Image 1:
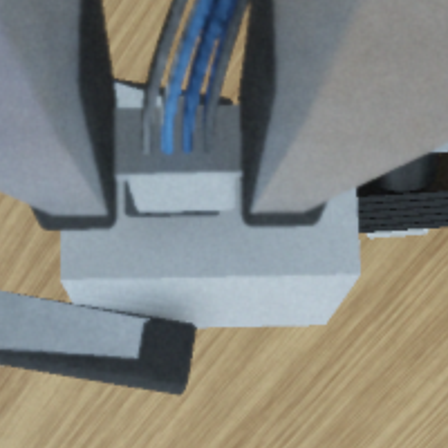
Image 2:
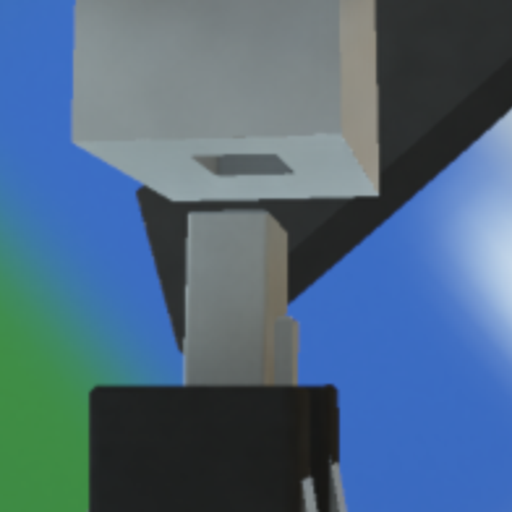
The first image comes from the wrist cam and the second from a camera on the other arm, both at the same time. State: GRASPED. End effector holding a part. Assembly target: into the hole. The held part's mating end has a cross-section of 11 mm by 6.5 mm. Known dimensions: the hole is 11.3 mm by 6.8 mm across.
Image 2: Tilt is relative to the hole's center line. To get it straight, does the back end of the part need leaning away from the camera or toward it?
Away from the camera
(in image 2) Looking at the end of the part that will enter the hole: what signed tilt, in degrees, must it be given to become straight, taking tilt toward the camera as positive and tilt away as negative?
2°
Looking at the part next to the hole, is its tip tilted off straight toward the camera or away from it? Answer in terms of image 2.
Its tip is tilted off away from the camera.
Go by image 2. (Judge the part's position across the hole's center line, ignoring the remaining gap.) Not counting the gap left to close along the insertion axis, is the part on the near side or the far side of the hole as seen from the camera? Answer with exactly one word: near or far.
far
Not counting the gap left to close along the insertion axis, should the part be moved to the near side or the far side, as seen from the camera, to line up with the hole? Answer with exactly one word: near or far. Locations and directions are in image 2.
near
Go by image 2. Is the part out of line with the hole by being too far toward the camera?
No
